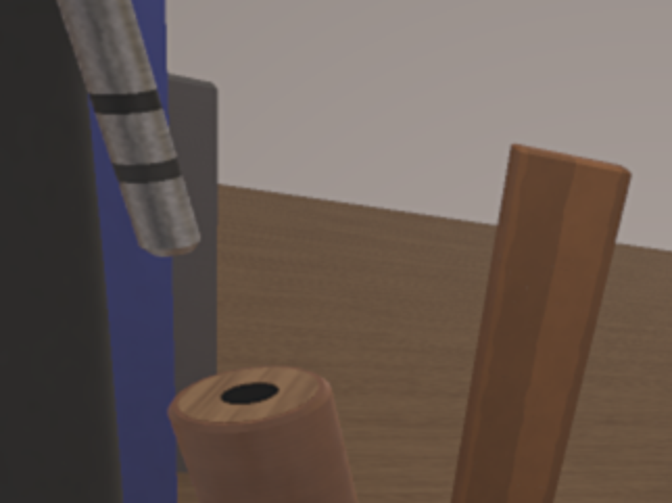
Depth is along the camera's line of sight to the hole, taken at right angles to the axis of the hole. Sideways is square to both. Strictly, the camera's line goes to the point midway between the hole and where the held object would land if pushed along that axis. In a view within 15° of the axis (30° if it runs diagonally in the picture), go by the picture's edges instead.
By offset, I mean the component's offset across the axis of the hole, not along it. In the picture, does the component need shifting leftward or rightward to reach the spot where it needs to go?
It needs shifting rightward.

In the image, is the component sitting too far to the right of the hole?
No

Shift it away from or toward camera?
Away
